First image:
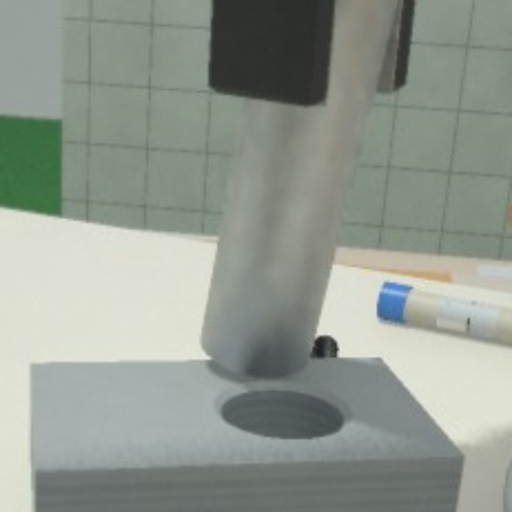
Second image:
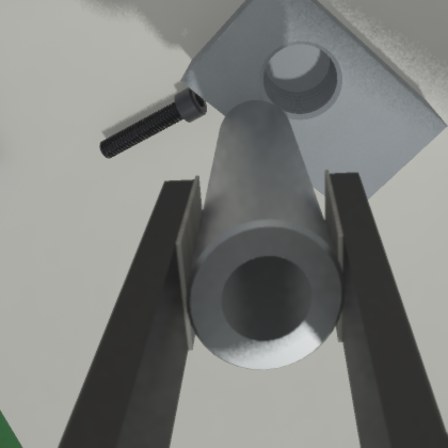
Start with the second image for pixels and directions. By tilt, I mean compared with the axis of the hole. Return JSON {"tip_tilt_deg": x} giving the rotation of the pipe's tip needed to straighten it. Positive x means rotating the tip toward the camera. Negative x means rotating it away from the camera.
{"tip_tilt_deg": 10}
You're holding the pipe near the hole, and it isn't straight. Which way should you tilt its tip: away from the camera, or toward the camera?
toward
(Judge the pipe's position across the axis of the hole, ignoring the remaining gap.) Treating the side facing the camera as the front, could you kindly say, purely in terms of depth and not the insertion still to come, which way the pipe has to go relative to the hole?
Toward the front
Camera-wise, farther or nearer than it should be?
Farther
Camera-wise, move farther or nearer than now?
Nearer
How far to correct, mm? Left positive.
-16.1 mm
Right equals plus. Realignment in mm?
16.1 mm
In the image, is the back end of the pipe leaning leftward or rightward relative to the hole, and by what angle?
Rightward, 4°
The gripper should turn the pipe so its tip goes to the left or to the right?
So the tip goes to the right.
